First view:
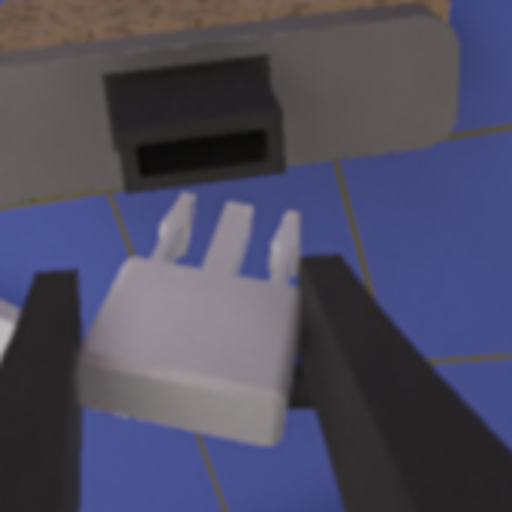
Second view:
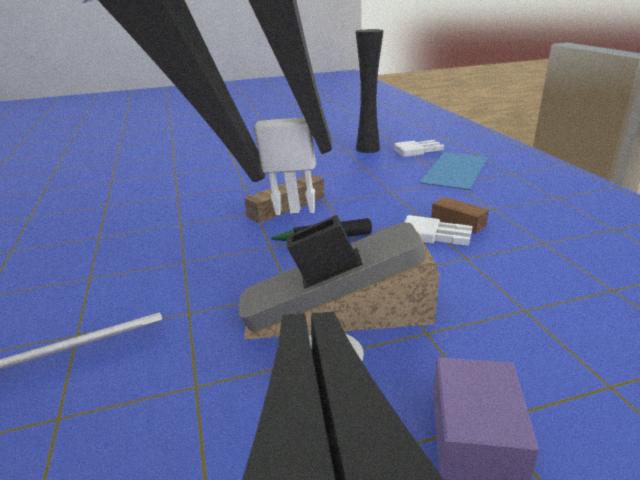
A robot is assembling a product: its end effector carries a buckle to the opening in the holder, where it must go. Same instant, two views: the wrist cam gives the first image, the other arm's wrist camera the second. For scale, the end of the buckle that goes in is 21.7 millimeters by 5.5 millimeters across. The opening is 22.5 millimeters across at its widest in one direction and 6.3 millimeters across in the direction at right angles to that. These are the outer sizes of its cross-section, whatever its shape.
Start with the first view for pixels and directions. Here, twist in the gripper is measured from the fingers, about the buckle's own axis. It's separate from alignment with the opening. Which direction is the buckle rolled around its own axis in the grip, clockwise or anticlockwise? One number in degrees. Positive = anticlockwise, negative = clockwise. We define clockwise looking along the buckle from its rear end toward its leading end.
-5
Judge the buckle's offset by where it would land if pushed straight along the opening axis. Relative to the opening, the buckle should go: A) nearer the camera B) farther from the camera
A
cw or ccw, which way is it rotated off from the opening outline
cw
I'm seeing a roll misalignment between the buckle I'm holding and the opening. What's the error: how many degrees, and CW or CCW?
10° CW
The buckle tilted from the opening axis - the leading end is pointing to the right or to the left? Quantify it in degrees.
17° right
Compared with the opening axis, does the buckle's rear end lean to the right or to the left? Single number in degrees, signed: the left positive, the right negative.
17
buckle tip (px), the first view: (239, 217)
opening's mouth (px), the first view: (202, 153)
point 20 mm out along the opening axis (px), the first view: (216, 207)
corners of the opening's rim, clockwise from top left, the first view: (134, 144), (267, 127), (269, 161), (139, 178)
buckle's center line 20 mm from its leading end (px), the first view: (216, 282)
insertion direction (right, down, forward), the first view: [-0.11, -0.38, 0.92]
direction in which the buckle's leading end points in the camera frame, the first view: [0.20, -0.38, 0.90]
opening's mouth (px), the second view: (312, 230)
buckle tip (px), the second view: (295, 211)
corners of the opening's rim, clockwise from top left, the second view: (291, 236), (332, 218), (333, 224), (291, 242)
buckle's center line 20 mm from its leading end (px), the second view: (289, 174)
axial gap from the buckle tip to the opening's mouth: 9.7 mm
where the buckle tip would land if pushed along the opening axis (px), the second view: (303, 227)
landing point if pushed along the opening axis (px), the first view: (231, 191)
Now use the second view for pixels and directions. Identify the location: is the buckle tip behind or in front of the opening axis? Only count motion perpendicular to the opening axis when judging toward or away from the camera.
behind
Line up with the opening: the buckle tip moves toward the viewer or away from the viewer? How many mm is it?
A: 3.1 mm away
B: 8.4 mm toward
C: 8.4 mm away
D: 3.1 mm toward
B
